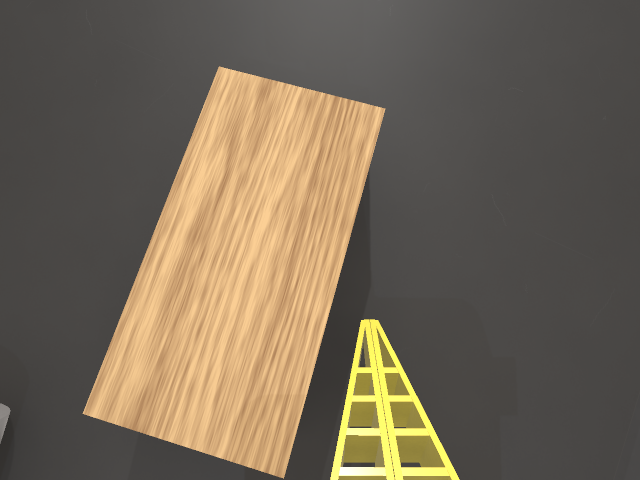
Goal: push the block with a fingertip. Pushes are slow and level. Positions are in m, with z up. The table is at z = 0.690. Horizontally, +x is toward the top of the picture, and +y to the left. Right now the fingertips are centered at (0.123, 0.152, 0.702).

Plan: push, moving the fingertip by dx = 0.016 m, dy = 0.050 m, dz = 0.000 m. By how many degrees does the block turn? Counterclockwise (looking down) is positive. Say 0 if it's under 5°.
-24
